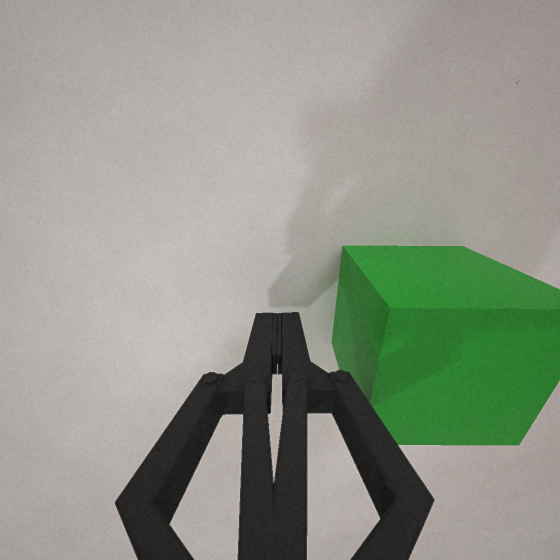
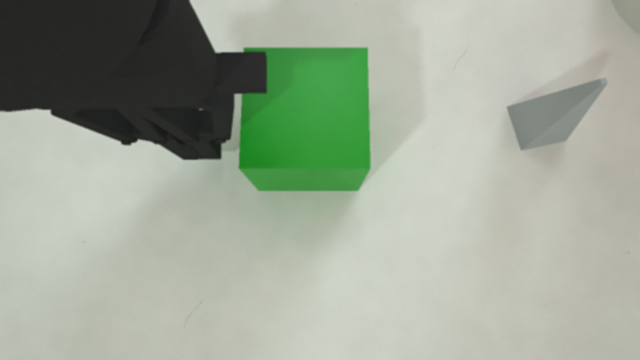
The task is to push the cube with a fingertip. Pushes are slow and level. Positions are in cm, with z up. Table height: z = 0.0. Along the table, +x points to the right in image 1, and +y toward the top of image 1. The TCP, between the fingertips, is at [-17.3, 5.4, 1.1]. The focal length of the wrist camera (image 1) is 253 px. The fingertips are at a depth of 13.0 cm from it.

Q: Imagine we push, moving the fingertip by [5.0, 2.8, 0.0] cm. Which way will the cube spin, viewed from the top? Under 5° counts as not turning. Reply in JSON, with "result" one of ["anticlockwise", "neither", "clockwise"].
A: {"result": "clockwise"}

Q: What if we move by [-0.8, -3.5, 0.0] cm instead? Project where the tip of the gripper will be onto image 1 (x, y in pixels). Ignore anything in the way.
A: [263, 372]
